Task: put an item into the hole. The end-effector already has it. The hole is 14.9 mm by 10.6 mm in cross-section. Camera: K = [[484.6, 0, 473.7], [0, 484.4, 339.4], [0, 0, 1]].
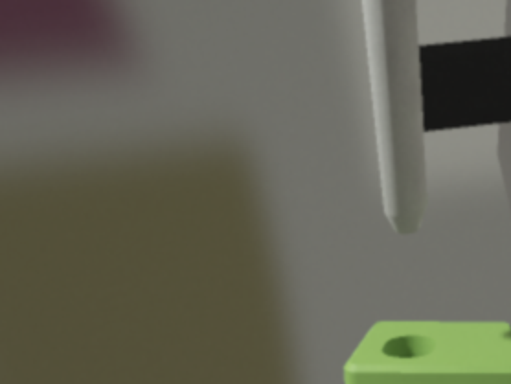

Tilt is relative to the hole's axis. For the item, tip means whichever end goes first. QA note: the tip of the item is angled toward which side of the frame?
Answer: Right

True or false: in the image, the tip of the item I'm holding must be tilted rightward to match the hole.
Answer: False

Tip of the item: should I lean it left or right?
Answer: Left.

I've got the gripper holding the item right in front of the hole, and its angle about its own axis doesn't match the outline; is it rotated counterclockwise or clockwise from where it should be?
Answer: It's rotated 6° clockwise from where it should be.

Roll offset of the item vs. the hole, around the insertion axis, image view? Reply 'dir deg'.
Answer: cw 6

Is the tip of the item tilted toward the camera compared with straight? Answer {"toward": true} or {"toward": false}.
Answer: {"toward": false}

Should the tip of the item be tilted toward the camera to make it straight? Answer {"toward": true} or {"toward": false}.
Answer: {"toward": true}
